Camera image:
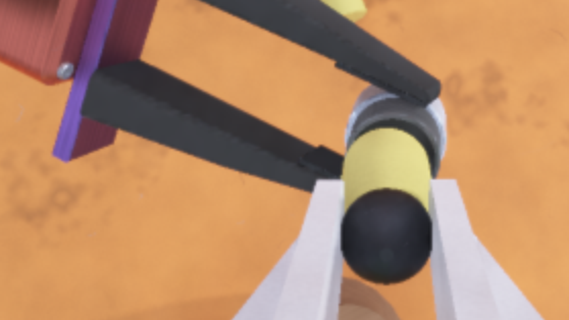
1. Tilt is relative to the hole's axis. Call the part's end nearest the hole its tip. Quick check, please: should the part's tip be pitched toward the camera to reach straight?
Yes
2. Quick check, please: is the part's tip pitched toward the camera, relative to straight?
No
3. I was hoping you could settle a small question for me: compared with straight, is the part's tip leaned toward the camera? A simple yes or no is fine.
No
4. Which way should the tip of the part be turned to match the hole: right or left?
Right
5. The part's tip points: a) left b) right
a
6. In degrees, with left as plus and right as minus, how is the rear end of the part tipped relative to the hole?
-3°
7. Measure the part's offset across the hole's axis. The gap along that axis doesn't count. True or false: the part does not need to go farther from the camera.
False
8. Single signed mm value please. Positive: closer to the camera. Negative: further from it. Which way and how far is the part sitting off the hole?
2.7
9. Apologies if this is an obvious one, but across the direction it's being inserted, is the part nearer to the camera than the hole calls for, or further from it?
nearer
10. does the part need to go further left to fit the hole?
no
